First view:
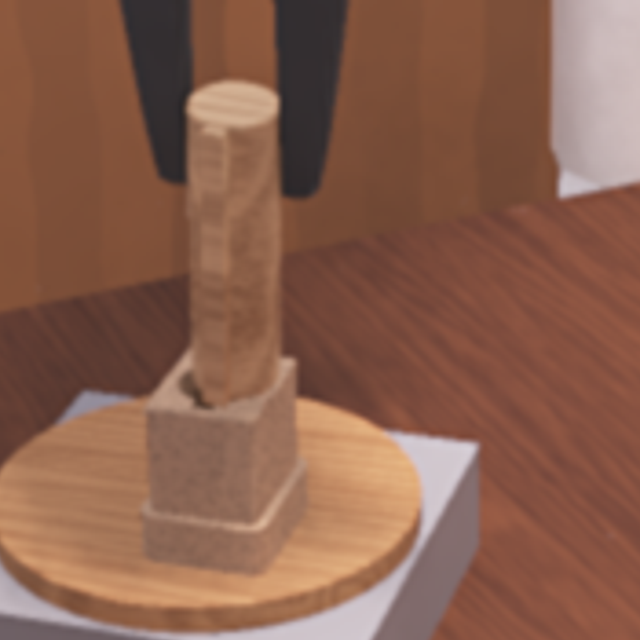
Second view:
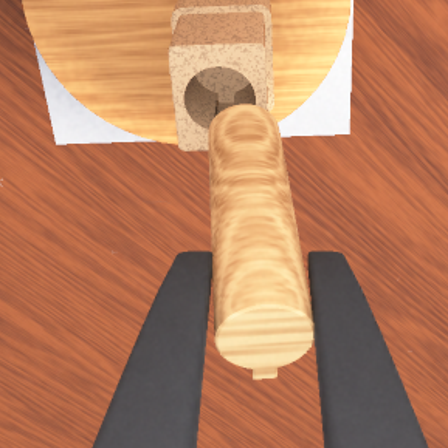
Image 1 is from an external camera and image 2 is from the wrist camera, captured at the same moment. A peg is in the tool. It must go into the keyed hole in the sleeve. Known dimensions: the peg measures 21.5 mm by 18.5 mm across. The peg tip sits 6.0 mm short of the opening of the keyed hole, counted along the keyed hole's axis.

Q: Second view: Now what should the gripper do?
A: Swing the peg's tail end 5.2° to the left and 6.6° toward the viewer, pivoting on its tip. Roll it 2.3° anticlockwise, as seen from its tail end. Move the peg 7 mm to the left and 6 mm toward the viewer. Then slide it straight in.

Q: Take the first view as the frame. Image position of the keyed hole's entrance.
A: x=220, y=382

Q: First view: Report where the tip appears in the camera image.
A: x=235, y=375

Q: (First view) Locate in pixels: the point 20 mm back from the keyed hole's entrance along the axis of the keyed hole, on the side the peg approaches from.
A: x=217, y=298

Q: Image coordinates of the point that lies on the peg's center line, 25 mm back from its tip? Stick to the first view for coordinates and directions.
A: x=235, y=276

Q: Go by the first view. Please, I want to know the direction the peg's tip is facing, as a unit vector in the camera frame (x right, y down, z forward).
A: [0.02, 0.83, 0.55]

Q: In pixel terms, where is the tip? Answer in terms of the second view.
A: x=243, y=133

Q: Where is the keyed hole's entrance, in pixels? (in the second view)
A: x=219, y=100

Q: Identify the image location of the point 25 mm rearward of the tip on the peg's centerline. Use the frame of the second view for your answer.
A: x=250, y=195

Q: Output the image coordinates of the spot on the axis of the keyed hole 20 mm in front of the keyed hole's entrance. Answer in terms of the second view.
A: x=215, y=136

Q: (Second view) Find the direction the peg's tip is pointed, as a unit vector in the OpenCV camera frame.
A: [-0.08, -0.60, 0.80]

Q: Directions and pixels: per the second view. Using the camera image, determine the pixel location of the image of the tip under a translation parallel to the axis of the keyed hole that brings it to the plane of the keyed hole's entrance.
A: x=244, y=122

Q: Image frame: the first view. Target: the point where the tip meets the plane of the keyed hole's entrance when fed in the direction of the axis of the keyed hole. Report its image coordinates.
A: x=236, y=400

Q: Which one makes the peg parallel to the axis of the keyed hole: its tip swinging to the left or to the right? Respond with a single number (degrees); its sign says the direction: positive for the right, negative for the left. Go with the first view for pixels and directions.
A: 1.5

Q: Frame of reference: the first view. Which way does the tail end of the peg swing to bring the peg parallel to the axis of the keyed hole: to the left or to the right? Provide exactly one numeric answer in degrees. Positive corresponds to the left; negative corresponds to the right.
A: 1.5

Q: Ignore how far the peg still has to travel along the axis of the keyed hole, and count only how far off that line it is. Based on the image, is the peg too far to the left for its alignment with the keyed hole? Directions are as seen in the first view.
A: No

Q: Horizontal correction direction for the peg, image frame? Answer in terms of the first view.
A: left
